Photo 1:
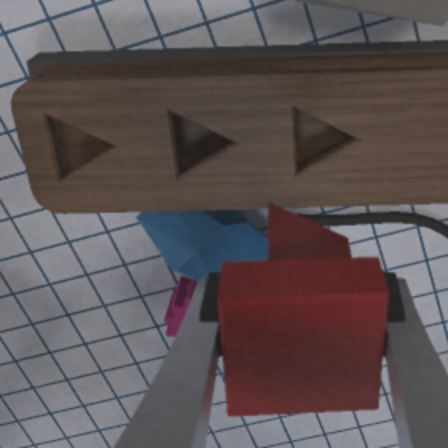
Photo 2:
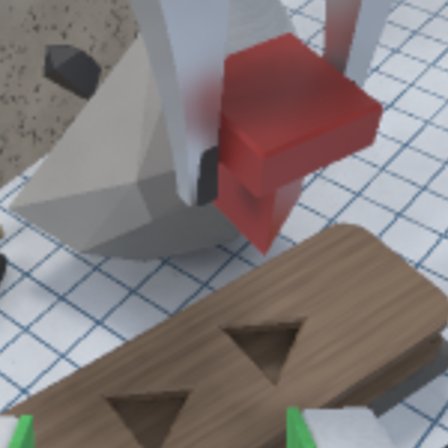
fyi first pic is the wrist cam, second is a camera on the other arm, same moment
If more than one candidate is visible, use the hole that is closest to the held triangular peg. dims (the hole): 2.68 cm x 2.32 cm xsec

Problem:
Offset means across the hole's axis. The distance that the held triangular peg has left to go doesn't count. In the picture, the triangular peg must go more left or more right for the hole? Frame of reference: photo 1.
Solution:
More right

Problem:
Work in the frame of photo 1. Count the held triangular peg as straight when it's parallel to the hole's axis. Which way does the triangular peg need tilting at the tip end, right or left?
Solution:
Right

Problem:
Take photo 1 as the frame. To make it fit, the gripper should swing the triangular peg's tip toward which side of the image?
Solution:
Right

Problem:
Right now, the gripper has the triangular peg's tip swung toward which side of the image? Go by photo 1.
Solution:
Left

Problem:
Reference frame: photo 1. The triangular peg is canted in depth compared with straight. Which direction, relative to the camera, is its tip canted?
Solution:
Toward the camera
